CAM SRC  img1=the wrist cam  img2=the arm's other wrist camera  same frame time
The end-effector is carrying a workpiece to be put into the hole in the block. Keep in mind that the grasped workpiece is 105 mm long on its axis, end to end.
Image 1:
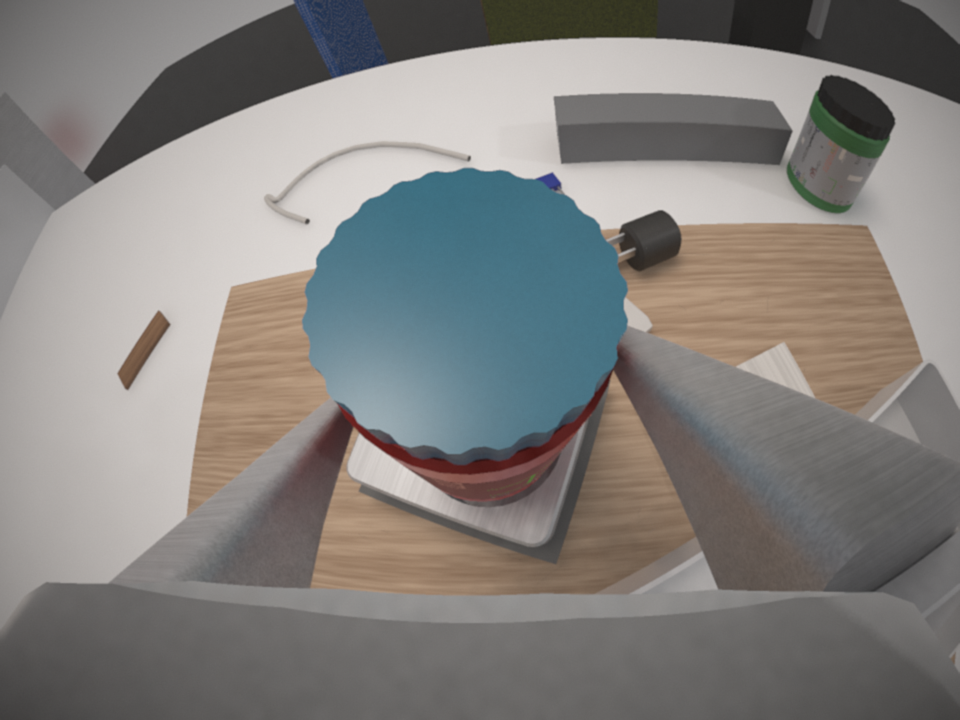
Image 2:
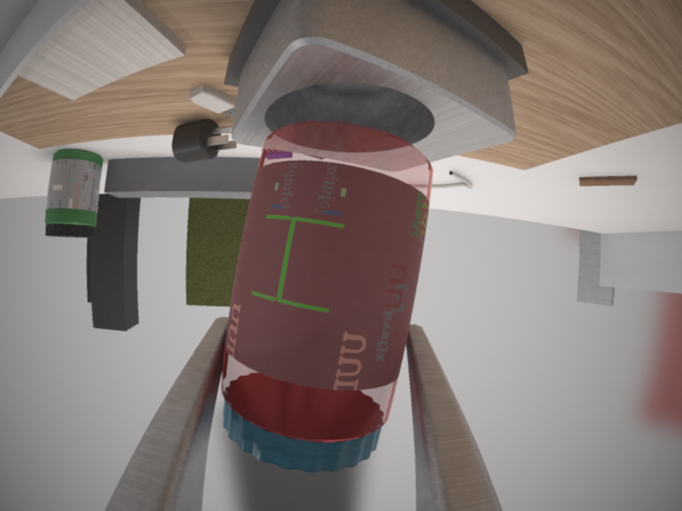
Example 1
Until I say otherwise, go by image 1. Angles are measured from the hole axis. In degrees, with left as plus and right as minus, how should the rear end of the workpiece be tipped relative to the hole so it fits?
+9°
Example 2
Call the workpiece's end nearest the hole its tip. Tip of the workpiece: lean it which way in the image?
Right
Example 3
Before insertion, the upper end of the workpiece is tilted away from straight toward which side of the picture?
Right
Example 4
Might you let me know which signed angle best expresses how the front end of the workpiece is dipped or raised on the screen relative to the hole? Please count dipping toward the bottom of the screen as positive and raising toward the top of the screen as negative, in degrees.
-2°
